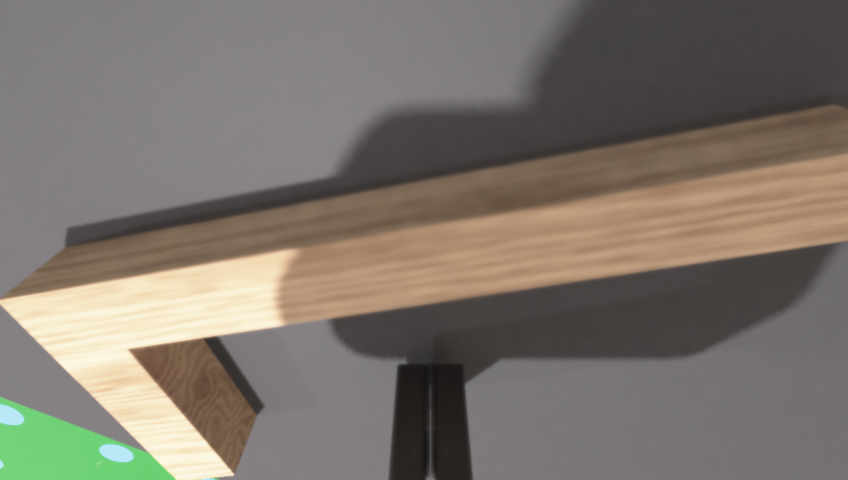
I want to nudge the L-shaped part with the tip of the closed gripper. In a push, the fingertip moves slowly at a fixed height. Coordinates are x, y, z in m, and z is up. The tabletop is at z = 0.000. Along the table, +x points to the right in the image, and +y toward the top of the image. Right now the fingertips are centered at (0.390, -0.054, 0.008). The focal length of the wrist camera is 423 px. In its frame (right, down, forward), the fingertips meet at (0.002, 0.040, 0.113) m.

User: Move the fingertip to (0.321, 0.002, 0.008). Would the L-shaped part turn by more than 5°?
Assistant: Yes

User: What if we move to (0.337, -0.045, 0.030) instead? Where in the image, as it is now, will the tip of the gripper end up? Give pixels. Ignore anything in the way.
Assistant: (180, 447)
